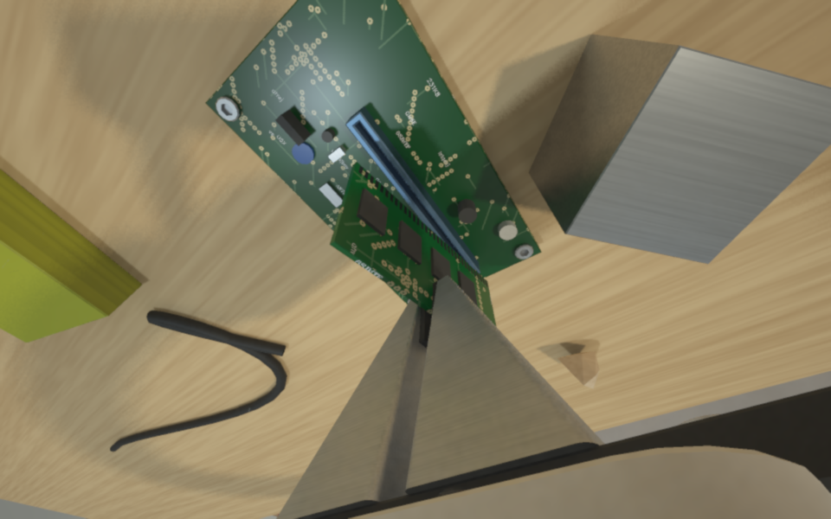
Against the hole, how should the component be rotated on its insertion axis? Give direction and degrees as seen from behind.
Clockwise 6°
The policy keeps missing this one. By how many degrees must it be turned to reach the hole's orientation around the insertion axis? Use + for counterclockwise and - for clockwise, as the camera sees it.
-6°
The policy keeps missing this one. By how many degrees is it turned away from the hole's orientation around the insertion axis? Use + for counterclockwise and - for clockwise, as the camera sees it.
6°
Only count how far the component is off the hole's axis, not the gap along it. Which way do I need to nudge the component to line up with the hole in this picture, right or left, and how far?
Left, 3.2 mm
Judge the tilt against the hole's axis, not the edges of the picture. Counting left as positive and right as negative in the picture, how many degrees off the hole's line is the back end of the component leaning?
-2°
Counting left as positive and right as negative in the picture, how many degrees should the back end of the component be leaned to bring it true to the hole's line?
2°
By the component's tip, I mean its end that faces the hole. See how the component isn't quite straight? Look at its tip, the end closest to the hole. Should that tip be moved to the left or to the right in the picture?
Right
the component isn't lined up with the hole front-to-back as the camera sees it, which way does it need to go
forward, toward the camera
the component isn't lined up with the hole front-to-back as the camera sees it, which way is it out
back, away from the camera
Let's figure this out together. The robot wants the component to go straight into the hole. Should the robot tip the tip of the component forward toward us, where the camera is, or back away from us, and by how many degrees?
Back away from us, 8 degrees.
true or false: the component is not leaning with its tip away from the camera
true
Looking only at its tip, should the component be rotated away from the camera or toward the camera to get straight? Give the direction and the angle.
Away from the camera, 8°
